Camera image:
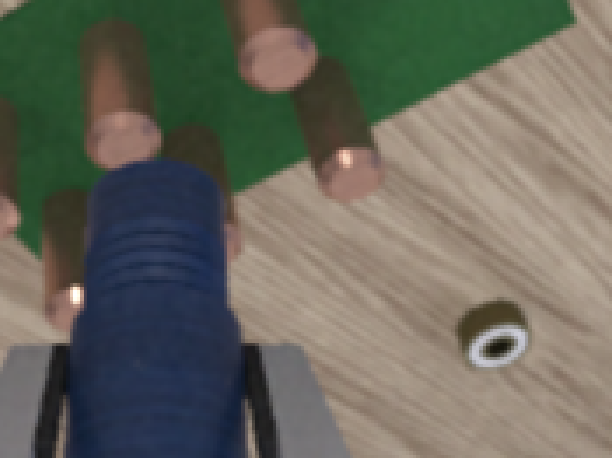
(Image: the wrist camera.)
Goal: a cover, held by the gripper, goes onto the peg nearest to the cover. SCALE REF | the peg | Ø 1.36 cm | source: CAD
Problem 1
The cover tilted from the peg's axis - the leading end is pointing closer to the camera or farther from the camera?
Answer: closer
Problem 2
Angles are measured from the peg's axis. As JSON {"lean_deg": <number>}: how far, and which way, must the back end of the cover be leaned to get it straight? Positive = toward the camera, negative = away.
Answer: {"lean_deg": 5}
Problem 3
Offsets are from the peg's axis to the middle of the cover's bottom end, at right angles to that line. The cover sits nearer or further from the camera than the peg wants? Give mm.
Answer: Nearer, 7.7 mm.
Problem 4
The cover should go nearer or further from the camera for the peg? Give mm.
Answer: Further, 7.7 mm.
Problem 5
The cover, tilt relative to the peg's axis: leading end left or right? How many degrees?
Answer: right, 6 degrees
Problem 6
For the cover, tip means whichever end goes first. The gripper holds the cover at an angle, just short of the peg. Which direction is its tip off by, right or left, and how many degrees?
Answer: Right, 6 degrees
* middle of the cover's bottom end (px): [156, 205]
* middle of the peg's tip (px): [124, 149]
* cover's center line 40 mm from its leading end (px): [156, 428]
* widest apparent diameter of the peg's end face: 54 px
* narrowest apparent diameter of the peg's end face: 42 px
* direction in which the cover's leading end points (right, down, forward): [-0.01, -0.75, 0.66]
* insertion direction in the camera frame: [-0.11, -0.68, 0.73]
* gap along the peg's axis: 24.3 mm
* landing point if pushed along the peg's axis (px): [143, 112]
